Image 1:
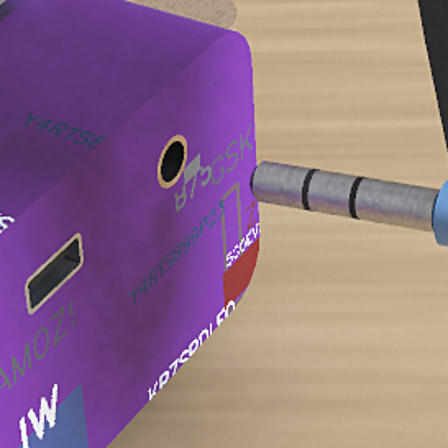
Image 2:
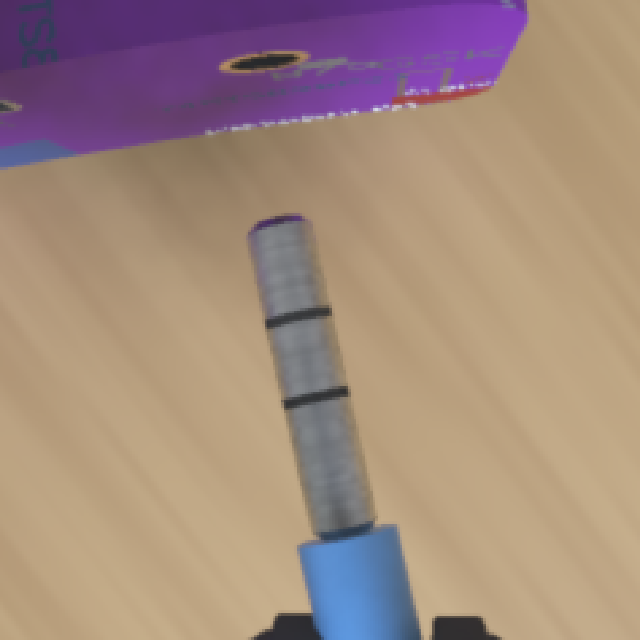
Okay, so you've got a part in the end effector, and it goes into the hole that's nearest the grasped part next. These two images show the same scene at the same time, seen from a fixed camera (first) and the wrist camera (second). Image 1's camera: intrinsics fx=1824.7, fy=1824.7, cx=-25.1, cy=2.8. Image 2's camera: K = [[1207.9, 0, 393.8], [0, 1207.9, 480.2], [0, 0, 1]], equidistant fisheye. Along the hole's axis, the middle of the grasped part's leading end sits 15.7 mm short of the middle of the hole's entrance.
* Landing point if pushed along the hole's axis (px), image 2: [256, 58]
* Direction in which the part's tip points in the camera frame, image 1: [-0.82, -0.10, 0.56]
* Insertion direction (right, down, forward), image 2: [-0.12, -0.98, -0.16]
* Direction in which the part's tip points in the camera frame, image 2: [-0.22, -0.97, -0.05]
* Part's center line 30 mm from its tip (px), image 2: [346, 535]
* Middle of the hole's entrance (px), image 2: [264, 61]
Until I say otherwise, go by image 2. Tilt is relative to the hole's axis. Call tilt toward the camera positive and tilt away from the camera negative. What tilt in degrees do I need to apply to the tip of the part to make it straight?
+6°
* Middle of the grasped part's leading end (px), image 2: [277, 220]
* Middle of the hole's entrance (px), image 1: [172, 161]
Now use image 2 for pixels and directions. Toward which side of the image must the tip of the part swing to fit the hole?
Right
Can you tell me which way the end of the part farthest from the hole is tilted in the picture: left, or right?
Right
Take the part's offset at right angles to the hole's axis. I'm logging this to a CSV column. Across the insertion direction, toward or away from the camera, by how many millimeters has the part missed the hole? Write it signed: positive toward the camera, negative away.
2.2
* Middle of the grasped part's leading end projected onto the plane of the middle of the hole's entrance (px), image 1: [169, 151]
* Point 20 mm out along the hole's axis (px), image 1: [283, 198]
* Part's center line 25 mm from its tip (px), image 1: [412, 206]
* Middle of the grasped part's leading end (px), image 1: [256, 180]
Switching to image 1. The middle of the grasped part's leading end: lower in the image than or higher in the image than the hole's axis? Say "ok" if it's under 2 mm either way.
ok
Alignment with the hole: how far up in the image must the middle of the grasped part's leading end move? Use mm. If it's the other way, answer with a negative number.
-1.4
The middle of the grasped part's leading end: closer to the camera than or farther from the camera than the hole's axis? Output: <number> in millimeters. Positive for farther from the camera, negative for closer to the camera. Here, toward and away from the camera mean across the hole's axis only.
-1.8
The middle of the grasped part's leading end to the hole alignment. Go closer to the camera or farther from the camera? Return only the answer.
Farther
